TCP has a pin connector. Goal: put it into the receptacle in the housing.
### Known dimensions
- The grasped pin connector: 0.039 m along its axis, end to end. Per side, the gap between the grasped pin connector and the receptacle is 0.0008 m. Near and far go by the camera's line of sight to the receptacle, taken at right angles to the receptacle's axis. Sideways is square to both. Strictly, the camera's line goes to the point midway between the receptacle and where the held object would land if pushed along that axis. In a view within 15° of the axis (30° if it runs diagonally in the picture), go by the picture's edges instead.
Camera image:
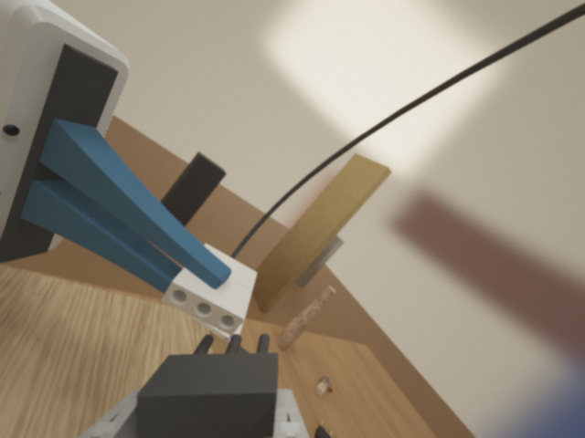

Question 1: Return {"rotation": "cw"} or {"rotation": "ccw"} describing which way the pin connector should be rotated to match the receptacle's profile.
{"rotation": "cw"}
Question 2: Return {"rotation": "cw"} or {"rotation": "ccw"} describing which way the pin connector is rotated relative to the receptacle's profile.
{"rotation": "ccw"}
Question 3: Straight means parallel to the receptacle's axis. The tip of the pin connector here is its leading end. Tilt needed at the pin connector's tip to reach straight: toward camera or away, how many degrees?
Toward, 15.7°
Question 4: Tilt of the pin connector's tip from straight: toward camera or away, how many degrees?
Away, 15.7°
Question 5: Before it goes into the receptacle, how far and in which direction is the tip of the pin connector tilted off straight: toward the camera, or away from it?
15.7° away from the camera
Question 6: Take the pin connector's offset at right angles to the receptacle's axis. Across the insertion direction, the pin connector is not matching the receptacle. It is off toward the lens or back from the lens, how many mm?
Back from the lens, 3.3 mm.
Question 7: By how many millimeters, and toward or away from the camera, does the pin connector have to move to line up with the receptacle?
3.3 mm toward the camera.
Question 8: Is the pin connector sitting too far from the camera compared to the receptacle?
Yes
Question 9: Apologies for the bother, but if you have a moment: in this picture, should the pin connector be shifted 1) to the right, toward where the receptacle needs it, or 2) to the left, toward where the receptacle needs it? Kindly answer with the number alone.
2
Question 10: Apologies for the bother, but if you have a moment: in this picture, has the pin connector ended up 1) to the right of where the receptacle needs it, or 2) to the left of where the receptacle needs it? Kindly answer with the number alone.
1
